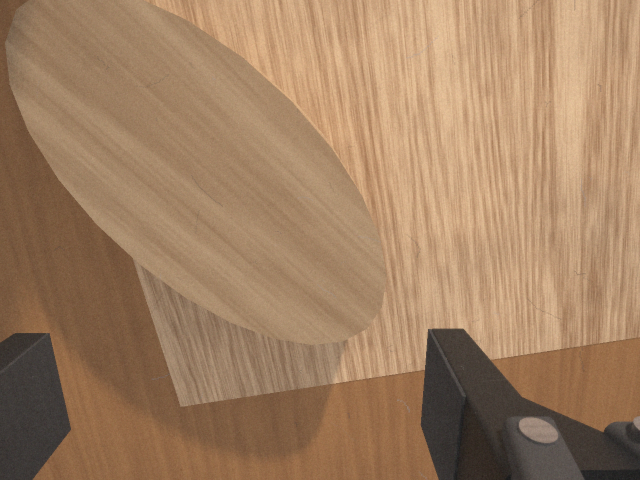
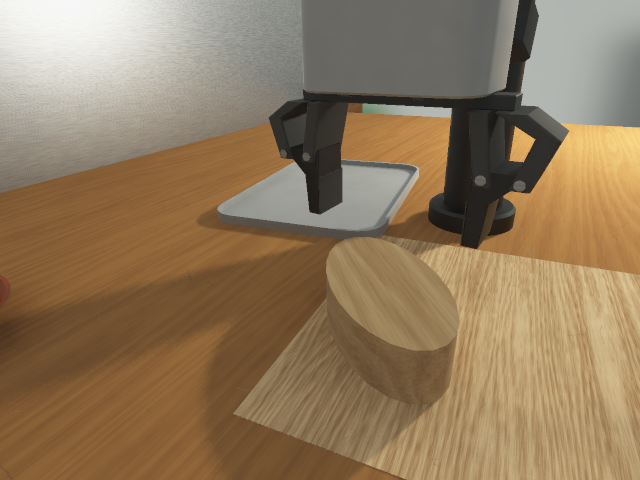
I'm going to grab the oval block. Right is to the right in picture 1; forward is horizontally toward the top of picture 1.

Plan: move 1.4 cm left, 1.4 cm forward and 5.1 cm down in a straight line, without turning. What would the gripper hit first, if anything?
Nothing
